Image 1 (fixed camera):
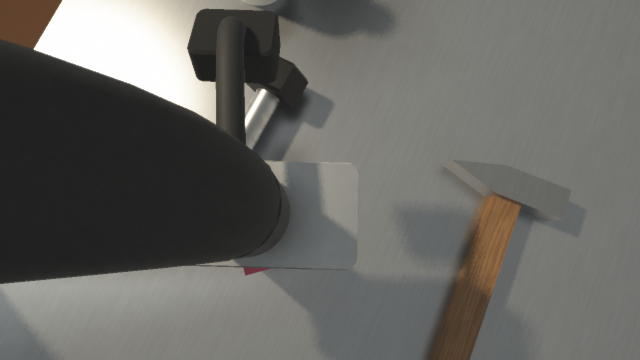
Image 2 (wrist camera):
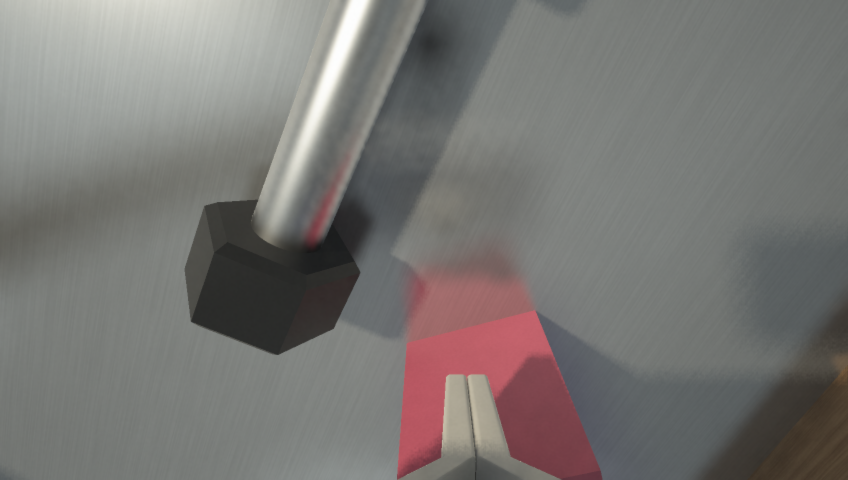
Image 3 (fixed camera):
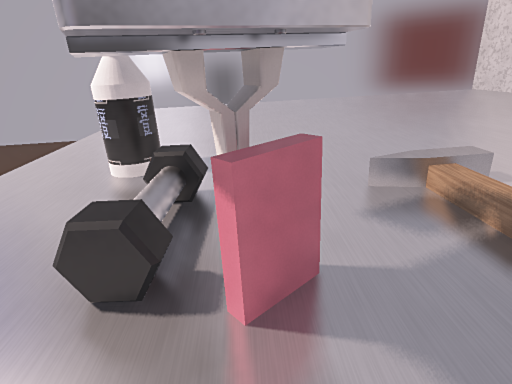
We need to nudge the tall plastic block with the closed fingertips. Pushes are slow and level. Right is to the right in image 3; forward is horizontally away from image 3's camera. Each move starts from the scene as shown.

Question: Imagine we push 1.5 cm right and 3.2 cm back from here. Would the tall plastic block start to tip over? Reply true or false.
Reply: true

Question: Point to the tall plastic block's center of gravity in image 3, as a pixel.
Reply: [274, 225]

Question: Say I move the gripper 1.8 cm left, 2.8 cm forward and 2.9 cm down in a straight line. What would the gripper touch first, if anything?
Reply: Nothing

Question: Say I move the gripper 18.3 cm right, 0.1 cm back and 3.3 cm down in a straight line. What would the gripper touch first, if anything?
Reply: The tall plastic block
